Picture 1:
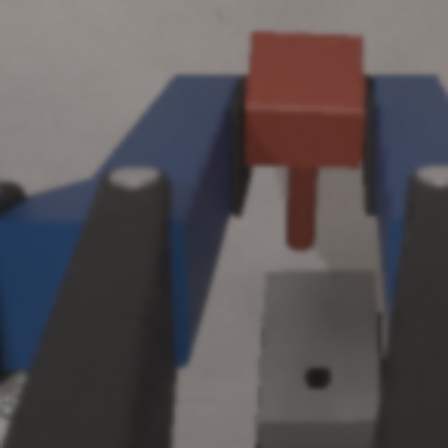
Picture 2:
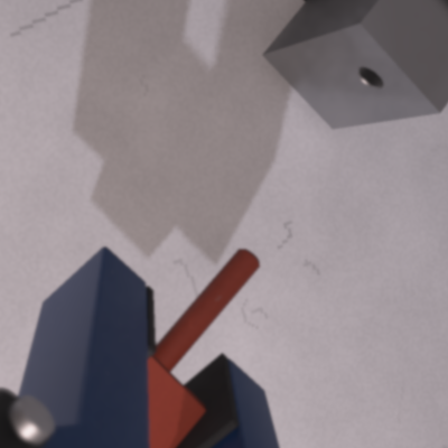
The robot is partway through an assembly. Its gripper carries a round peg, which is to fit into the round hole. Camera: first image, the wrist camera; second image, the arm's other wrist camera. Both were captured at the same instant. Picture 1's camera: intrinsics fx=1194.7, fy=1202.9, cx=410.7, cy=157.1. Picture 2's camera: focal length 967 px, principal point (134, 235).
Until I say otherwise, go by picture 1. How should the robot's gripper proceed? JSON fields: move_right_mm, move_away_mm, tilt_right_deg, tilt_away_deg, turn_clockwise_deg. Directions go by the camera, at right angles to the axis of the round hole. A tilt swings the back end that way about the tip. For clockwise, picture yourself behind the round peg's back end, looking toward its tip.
{"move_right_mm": 2.2, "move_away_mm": 1.4, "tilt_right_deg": -3, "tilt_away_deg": 0, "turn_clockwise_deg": 0}
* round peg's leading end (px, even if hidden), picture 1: (300, 243)
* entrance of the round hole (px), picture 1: (317, 377)
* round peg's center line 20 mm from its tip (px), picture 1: (303, 154)
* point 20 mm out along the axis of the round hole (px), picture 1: (315, 310)
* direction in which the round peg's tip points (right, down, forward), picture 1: [-0.09, 0.70, 0.71]
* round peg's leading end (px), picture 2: (251, 255)
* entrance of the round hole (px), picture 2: (370, 77)
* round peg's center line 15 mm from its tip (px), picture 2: (194, 321)
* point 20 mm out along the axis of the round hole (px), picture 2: (305, 160)
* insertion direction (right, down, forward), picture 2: [0.61, -0.76, 0.22]
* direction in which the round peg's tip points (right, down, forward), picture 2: [0.65, -0.72, 0.23]
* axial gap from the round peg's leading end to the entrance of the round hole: 39.7 mm
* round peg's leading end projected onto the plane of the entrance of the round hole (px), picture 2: (382, 85)
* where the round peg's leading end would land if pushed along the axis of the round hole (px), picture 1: (305, 384)

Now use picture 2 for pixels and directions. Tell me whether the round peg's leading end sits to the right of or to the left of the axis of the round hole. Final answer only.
right
